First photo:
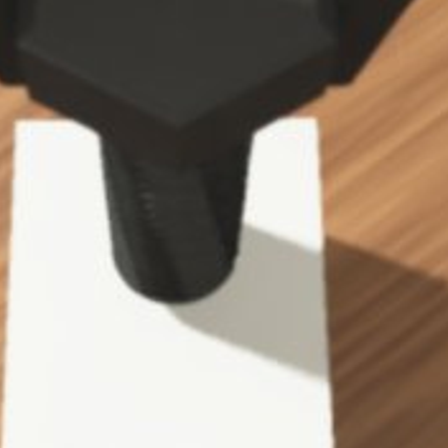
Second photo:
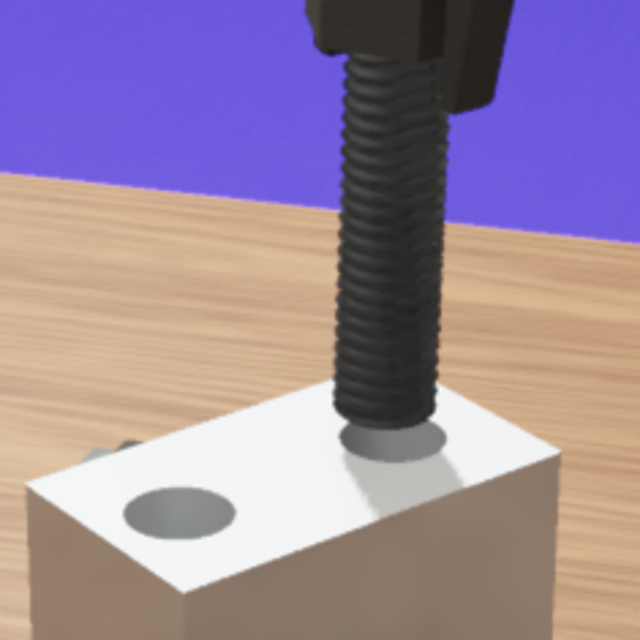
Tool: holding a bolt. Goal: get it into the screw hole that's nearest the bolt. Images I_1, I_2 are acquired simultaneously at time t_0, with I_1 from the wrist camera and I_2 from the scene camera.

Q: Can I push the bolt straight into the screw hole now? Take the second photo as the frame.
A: Not yet. Move the bolt 1.8 mm right and 1.7 mm away from the camera. Then slide it straight in.
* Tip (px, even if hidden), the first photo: (175, 244)
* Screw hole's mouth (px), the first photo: (175, 243)
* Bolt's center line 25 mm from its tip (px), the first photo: (175, 186)
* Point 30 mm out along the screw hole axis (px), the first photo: (172, 177)
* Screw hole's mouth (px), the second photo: (392, 437)
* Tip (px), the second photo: (384, 408)
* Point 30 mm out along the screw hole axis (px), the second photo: (395, 290)
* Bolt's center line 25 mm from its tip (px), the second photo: (389, 285)
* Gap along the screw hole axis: 6.9 mm
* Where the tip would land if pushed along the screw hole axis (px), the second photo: (383, 441)
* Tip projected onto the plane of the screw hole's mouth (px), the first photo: (176, 258)

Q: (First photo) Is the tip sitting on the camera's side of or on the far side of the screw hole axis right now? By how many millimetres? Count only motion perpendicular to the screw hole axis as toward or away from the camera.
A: 2.4 mm to the camera's side

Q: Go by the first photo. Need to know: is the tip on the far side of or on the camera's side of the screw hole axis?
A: Camera's side
